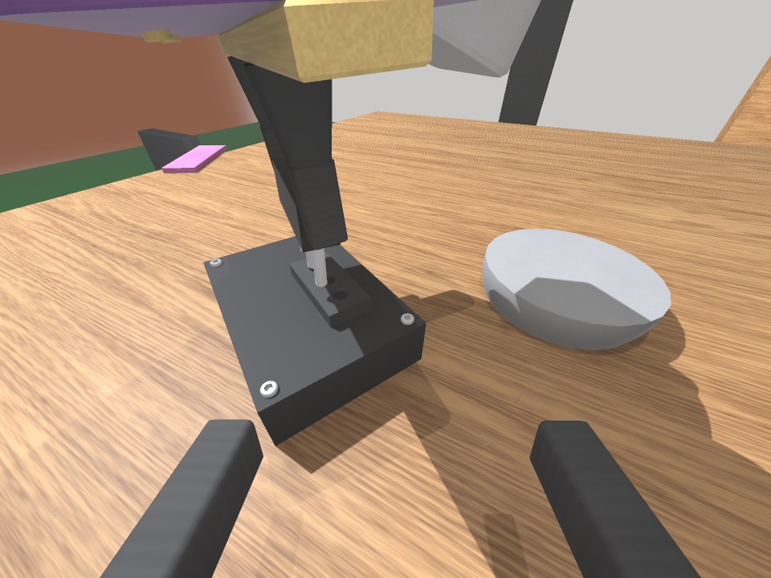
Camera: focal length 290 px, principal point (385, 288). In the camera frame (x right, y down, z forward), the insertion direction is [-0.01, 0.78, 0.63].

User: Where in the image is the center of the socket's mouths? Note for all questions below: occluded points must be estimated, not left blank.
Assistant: (327, 279)

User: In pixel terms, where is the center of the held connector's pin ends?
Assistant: (313, 265)

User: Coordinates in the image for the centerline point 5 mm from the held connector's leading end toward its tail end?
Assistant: (312, 255)

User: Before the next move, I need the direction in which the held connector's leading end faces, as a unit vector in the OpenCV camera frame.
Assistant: [-0.08, 0.71, 0.70]

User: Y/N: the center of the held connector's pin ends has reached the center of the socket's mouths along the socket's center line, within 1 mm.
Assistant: No

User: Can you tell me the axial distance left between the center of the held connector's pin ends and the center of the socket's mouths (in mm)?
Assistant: 7.9 mm

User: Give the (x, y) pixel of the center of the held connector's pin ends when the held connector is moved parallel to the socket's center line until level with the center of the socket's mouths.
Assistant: (315, 279)

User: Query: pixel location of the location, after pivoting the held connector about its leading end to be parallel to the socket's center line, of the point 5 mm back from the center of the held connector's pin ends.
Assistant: (311, 255)

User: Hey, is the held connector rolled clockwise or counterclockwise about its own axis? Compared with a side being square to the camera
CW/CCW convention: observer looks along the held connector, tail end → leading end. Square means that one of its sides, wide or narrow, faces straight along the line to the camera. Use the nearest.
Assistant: Counterclockwise

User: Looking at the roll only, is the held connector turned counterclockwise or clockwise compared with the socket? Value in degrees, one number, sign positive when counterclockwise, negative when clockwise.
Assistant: -9

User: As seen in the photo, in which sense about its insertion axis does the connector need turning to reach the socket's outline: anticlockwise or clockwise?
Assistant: anticlockwise

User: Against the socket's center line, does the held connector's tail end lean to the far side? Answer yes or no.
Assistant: No

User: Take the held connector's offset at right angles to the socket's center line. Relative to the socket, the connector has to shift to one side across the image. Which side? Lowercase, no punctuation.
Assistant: right

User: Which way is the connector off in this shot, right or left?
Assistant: It's off to the left.

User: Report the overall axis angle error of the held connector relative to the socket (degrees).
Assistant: 7°
